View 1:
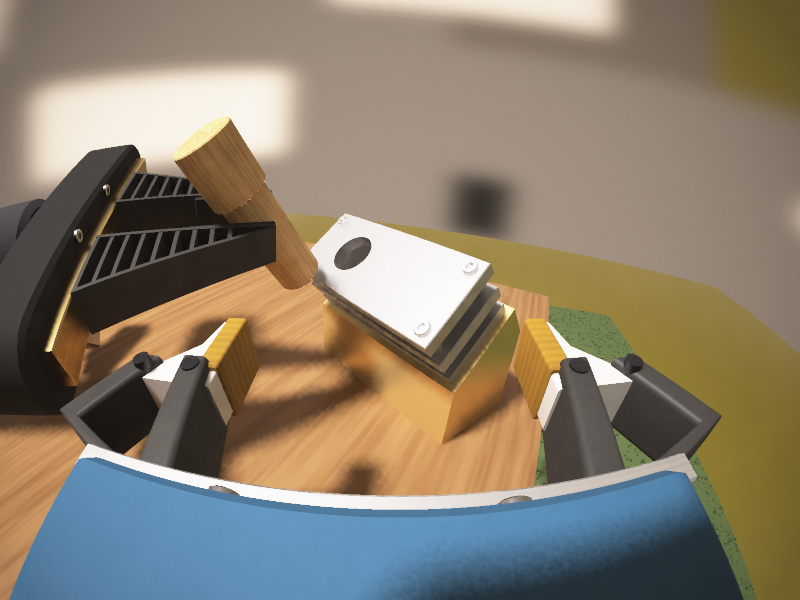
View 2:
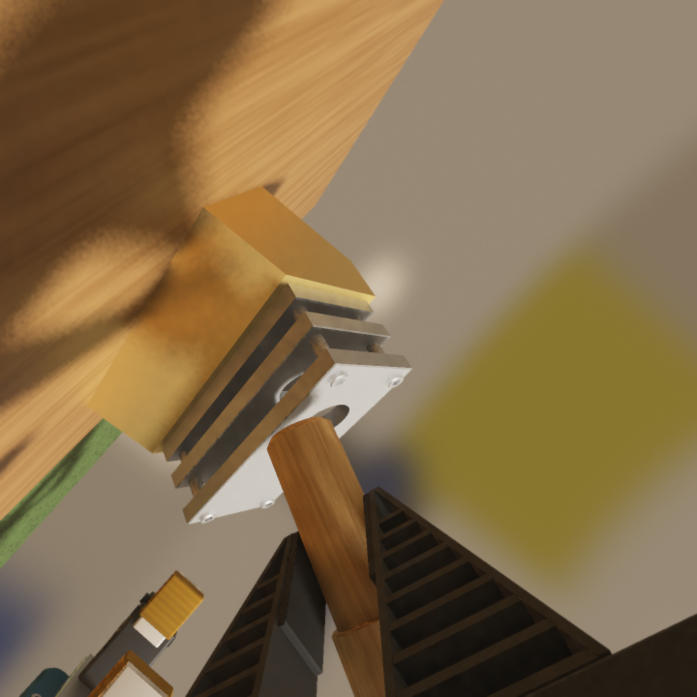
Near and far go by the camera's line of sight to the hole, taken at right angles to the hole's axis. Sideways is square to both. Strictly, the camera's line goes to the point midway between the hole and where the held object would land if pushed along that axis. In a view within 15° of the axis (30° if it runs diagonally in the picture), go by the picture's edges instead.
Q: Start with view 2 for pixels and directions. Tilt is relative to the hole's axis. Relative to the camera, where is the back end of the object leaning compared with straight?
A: Away from the camera
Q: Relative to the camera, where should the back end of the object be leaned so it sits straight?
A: Toward the camera
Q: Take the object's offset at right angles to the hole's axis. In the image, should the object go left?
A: No
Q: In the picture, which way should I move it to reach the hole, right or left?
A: right
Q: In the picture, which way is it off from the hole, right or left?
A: left
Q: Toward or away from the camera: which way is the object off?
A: Toward the camera
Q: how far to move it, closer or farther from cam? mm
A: farther, 23.7 mm
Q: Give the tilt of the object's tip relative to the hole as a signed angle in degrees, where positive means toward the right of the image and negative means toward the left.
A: +4°
